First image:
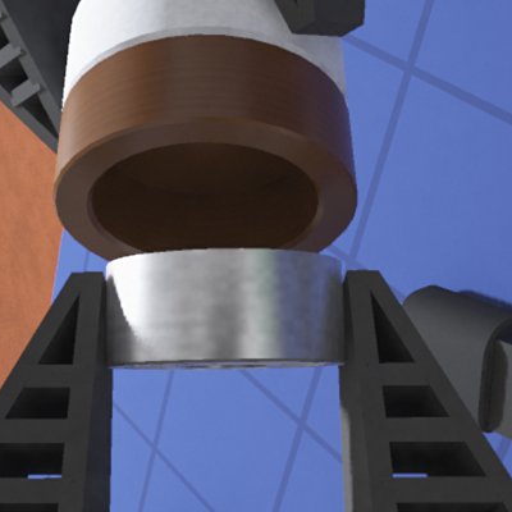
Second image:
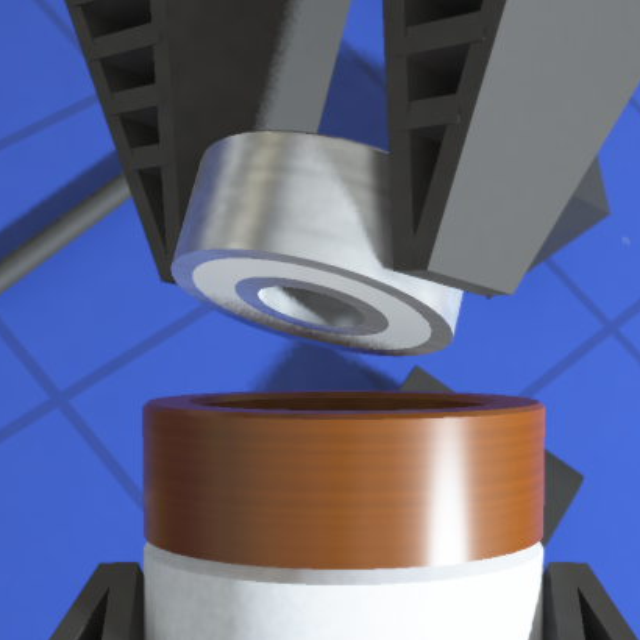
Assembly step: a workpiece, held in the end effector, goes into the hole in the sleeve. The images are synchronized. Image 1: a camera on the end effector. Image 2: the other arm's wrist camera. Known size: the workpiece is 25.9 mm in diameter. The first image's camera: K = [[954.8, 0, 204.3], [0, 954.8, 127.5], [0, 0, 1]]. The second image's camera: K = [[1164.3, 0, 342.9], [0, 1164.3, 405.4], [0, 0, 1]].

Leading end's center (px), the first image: (223, 266)
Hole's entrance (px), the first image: (205, 211)
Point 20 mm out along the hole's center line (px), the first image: (204, 373)
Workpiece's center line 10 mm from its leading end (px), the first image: (225, 359)
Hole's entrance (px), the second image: (343, 400)
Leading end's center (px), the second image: (311, 307)
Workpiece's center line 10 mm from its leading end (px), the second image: (337, 205)
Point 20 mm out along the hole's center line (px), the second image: (343, 175)
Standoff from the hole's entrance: 8 mm
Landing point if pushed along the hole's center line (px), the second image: (311, 400)
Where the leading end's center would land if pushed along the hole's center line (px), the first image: (223, 202)
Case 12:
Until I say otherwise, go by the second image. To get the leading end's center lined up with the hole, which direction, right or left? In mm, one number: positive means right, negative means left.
3
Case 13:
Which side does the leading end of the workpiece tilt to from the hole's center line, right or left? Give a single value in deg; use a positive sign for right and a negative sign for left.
-14
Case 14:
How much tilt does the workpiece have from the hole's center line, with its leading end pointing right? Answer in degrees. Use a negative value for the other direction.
-14
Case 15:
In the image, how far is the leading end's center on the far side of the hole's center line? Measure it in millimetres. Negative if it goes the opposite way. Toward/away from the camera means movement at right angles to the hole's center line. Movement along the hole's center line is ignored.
0
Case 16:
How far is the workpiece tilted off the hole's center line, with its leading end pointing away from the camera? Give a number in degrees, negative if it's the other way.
-16
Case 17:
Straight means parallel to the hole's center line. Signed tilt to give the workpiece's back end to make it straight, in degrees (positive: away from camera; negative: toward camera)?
-16°
